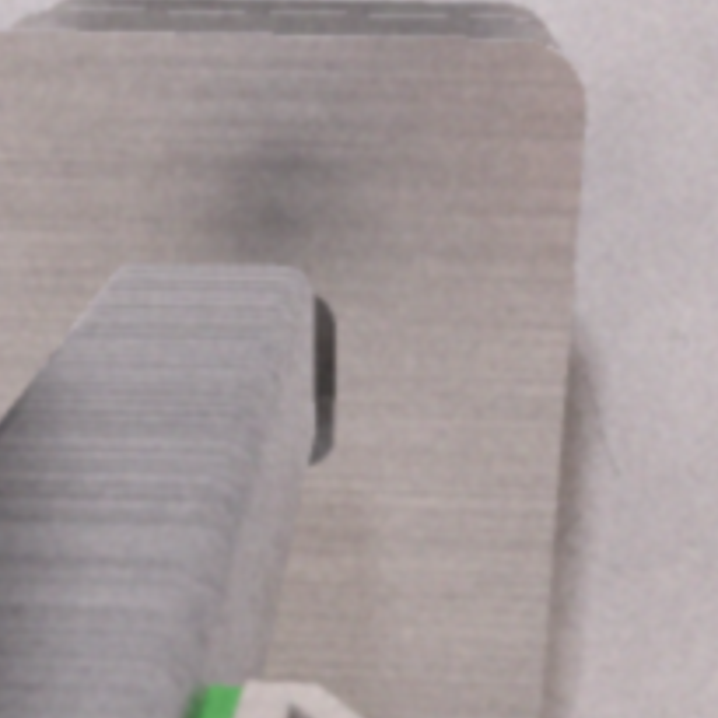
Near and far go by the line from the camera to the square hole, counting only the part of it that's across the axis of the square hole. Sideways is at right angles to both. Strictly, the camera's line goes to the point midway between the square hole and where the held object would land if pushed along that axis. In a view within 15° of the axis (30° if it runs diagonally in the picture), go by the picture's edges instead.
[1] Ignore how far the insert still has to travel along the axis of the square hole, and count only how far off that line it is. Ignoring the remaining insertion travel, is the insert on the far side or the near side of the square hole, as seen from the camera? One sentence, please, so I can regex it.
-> It is on the near side.
